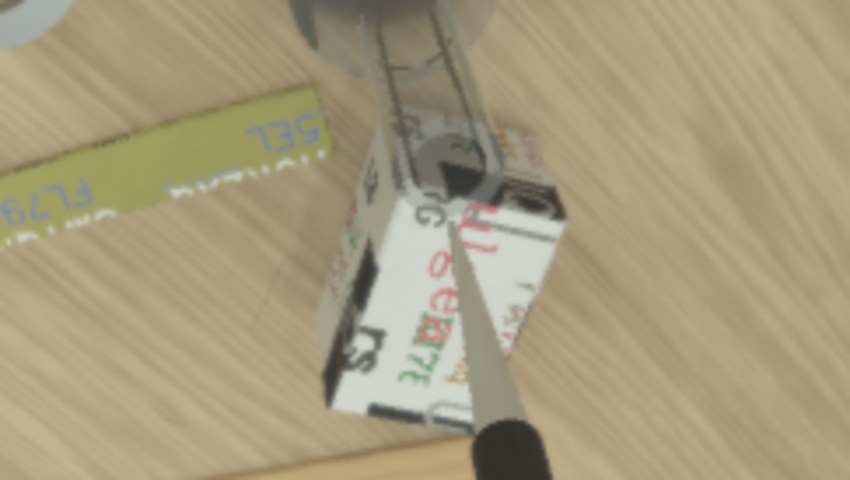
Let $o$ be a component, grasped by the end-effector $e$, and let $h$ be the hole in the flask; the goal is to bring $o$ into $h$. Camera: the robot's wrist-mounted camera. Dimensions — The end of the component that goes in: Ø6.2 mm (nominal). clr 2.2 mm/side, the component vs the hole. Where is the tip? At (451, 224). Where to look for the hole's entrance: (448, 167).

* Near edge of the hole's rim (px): (439, 134)
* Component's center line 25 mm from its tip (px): (477, 326)
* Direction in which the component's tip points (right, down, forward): [0.02, -0.64, 0.77]
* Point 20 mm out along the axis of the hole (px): (470, 243)
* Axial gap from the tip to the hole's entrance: 10.2 mm
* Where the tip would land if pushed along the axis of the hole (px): (441, 187)
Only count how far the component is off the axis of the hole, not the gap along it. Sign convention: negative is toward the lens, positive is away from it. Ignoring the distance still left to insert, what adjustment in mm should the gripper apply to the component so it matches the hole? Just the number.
-2.7
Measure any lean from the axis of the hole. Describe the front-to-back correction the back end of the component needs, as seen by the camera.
Leaning away from the camera
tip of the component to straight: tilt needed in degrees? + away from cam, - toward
-2°
